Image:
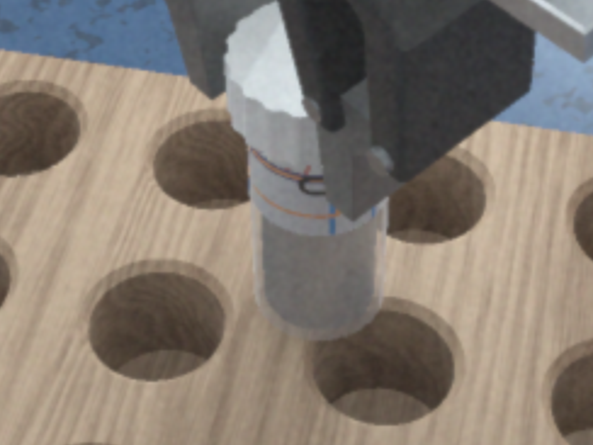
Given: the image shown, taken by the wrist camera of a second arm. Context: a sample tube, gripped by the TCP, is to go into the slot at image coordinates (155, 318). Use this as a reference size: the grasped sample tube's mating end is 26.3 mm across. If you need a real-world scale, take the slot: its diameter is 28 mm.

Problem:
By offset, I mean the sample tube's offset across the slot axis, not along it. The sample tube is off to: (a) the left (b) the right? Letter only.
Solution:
b
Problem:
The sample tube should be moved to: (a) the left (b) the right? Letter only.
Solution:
a
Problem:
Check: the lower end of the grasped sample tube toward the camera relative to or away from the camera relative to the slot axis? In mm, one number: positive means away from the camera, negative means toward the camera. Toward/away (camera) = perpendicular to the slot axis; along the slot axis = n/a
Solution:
3.1
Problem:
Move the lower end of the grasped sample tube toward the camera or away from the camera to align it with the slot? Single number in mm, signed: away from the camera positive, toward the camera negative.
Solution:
-3.1
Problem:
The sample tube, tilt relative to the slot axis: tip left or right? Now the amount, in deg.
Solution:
0 degrees
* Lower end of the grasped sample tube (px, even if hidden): [318, 291]
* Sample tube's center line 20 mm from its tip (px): [318, 225]
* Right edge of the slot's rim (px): [224, 314]
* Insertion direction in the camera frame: [0.04, 0.72, 0.69]
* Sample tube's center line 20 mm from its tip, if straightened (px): [318, 225]
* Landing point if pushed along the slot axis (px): [318, 297]
